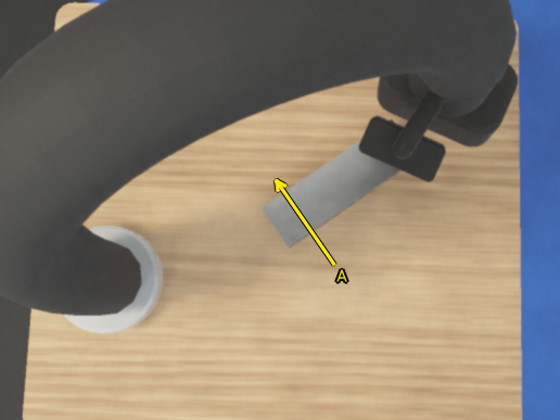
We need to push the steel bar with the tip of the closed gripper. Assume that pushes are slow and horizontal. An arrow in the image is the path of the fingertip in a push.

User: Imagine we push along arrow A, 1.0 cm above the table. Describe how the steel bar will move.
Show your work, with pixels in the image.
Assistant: The push goes from (333, 263) to (276, 180).
In the image, it goes mostly up.
The center of mass is at (340, 183).
The push's line passes left of the center of mass.
Pushing up, left of the center of mass, turns it clockwise.
Answer: It slides, and turns clockwise by about 40° (seen from above).
